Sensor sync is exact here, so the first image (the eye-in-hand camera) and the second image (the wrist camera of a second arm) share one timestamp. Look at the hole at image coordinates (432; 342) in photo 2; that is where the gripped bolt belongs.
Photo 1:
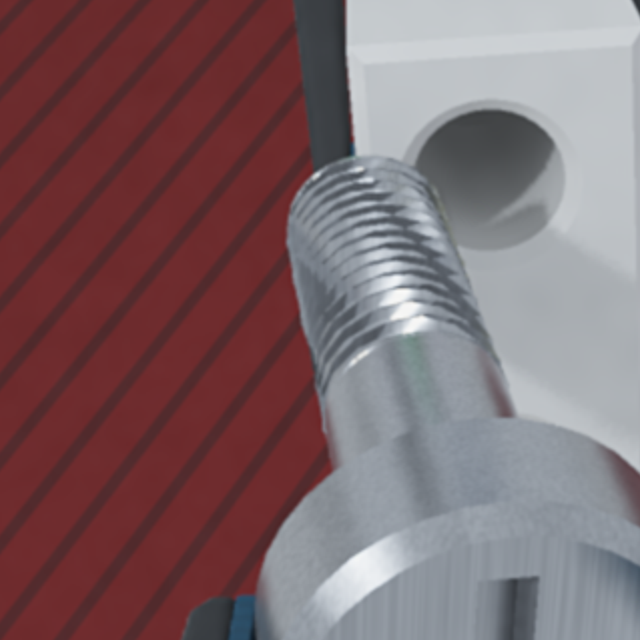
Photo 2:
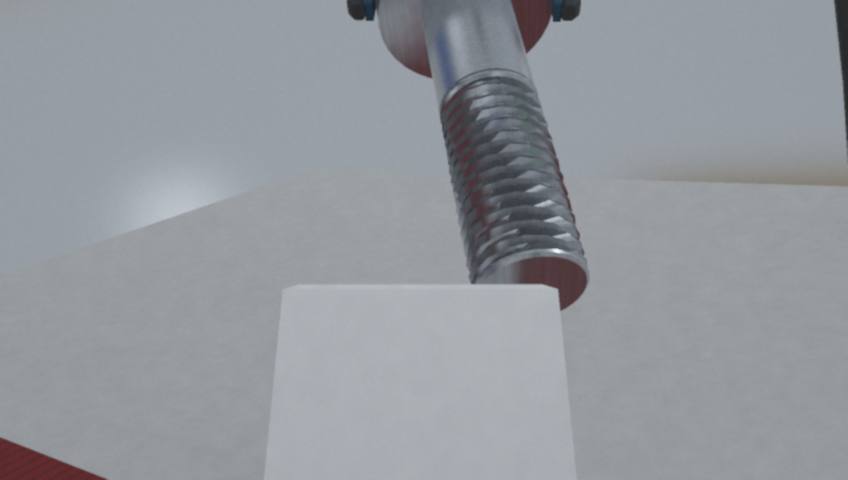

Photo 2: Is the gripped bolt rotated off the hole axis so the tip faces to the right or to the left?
right
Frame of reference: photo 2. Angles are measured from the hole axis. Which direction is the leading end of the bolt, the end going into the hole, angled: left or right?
right
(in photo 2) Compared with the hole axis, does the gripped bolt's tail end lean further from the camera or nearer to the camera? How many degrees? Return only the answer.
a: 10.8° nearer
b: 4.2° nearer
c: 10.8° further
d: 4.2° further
d
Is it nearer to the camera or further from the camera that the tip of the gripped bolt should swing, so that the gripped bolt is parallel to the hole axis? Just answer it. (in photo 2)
further
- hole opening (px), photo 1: [490, 186]
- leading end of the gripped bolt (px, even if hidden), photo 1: [364, 222]
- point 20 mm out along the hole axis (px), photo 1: [502, 249]
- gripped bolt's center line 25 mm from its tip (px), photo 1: [392, 323]
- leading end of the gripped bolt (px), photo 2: [532, 290]
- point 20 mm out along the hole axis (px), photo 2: [431, 237]
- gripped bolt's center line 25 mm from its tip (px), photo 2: [505, 177]
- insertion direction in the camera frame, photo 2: [0.00, 0.84, -0.55]
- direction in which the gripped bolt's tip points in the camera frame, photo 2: [0.12, 0.78, -0.61]
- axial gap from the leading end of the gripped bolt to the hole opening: 9.4 mm
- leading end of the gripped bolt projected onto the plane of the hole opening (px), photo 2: [536, 341]
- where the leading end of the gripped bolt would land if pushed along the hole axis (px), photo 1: [364, 194]
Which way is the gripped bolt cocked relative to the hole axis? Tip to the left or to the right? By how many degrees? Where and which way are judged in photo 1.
left, 6.5°
